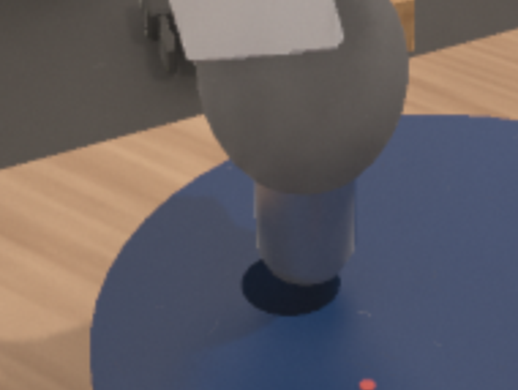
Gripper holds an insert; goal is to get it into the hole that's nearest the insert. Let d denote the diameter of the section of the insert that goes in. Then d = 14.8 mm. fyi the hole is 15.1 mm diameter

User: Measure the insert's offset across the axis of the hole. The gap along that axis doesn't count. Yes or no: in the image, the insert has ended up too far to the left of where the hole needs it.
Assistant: No
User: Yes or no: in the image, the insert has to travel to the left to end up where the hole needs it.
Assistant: Yes
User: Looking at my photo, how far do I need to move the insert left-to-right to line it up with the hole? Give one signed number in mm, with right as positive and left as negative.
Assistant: -2.4 mm
